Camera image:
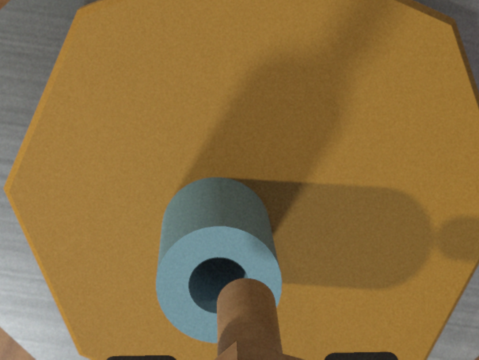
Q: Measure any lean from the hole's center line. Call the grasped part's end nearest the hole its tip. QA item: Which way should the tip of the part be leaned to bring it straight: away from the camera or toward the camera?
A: The tip should be leaned 1.8° away from the camera.

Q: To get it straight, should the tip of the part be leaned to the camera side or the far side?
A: Lean it 1.8° to the far side.

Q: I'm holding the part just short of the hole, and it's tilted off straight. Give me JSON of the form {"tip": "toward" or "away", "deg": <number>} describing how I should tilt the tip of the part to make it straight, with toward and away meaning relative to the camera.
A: {"tip": "away", "deg": 1.8}

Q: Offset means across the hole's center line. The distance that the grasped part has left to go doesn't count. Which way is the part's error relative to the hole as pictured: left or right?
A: Right
